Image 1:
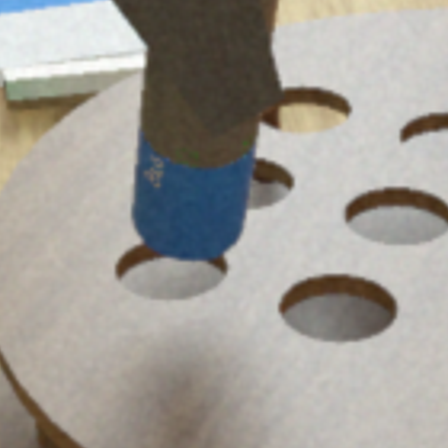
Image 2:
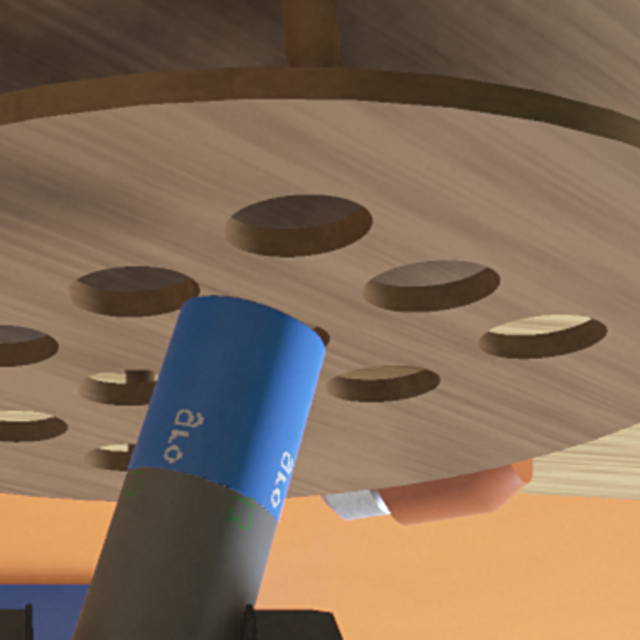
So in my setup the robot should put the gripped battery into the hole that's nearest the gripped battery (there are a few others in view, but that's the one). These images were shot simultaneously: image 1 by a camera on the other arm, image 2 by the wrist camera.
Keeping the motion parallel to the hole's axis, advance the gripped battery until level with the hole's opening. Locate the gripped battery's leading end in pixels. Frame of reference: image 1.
(191,286)
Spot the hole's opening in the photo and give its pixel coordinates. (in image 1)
(171,267)
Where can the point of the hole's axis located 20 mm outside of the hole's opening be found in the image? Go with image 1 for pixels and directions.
(164,132)
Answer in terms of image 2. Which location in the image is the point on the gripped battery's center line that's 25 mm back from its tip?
(176,580)
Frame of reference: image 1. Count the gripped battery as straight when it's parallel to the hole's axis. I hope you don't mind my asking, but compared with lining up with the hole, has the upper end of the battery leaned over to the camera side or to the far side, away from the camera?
Camera side
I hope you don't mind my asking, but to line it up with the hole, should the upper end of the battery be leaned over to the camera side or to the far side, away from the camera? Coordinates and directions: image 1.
Far side
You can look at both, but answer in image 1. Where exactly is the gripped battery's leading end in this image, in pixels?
(187,218)
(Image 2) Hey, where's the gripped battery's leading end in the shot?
(252,327)
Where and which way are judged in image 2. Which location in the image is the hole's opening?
(297,227)
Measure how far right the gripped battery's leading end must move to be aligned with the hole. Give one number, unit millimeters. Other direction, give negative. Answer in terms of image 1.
-2.4
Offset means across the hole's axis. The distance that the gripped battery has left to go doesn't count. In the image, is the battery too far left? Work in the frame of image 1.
No
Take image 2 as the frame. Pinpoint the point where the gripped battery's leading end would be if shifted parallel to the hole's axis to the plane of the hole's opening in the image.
(245,231)
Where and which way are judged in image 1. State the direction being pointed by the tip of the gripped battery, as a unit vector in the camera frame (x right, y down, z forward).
[-0.04, 0.73, 0.69]
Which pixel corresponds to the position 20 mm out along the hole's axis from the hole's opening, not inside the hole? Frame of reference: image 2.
(316,423)
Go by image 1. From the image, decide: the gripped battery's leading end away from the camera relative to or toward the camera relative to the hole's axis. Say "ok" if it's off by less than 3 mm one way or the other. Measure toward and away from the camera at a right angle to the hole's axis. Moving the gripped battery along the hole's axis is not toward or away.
toward
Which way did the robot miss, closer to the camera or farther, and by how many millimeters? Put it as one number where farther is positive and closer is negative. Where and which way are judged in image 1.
-4.5 mm
